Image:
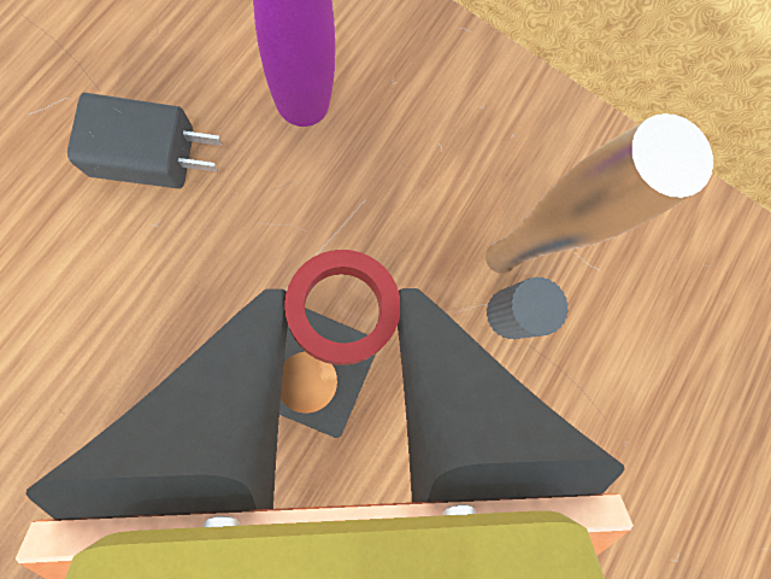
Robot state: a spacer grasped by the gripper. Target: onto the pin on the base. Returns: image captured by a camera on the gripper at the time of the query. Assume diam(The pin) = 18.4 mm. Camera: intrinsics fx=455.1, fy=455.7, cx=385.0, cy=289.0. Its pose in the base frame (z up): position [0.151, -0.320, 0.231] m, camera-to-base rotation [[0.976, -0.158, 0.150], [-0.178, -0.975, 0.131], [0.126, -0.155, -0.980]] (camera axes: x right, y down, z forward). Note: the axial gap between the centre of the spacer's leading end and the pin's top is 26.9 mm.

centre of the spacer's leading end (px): (342, 310)
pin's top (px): (306, 382)
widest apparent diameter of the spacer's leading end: 110 px
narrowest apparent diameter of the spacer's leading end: 106 px
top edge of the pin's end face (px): (307, 351)
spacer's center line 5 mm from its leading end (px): (343, 305)
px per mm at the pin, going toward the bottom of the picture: 3.3
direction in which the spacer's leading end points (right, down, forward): [-0.15, 0.26, 0.95]
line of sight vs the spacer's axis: 13°
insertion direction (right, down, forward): [-0.13, 0.15, 0.98]
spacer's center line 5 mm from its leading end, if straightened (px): (342, 307)
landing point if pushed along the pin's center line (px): (339, 319)
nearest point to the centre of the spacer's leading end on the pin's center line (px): (302, 386)

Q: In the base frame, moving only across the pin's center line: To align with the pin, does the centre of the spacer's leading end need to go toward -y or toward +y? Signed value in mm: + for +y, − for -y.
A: -17.2

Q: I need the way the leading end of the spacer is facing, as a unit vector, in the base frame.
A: [-0.05, -0.10, -0.99]

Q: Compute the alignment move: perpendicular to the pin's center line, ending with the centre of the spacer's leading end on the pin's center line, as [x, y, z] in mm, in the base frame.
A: [-12.9, -17.2, 0.0]

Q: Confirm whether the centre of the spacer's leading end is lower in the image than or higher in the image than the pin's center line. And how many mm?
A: 19.2 mm higher

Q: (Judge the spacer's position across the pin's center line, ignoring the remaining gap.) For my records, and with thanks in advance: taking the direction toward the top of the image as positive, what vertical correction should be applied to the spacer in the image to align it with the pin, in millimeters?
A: -19.2 mm

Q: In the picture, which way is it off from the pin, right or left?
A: right

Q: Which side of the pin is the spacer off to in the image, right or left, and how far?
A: Right, 9.6 mm

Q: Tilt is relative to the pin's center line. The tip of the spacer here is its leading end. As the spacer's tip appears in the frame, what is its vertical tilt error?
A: Tip tilted down

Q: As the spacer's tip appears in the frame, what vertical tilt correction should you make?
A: Tip tilted up
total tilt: 6°
